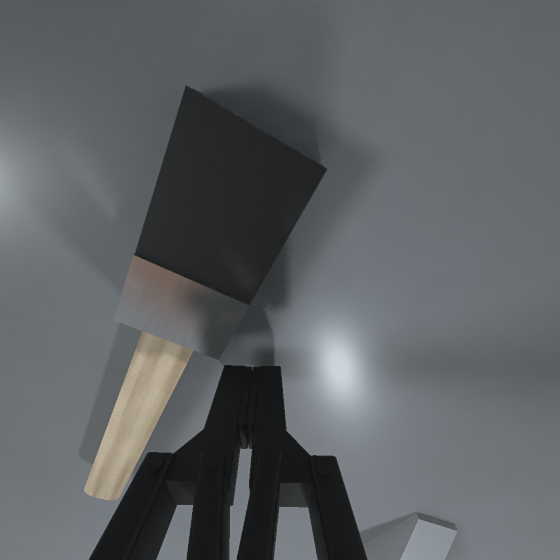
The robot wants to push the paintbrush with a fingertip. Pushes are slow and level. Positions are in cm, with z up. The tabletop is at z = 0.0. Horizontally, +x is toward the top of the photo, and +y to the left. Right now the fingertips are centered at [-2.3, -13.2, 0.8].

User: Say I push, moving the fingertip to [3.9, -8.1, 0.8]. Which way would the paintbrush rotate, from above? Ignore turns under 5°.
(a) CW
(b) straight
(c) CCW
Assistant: c
